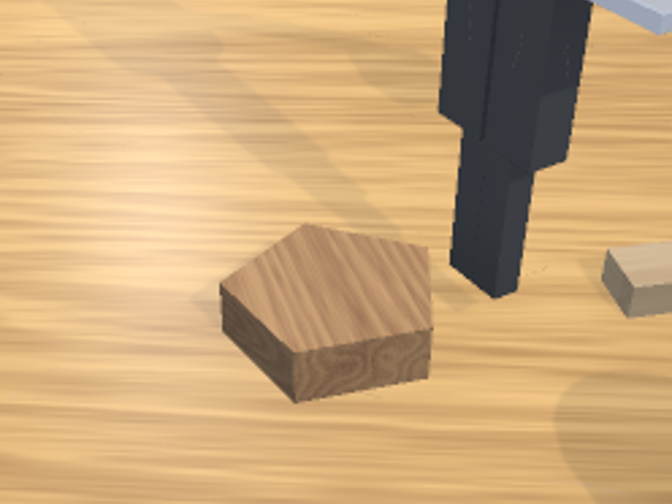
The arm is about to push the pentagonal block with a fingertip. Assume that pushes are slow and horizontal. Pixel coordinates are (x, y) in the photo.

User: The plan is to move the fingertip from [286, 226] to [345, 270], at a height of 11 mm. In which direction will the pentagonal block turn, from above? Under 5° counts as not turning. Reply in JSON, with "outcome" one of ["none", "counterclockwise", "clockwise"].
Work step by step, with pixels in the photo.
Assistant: In the photo, it goes mostly right.
The center of mass is at [335, 309].
The push's line passes above the center of mass.
Pushing right, above the center of mass, turns it clockwise.
Answer: {"outcome": "clockwise"}
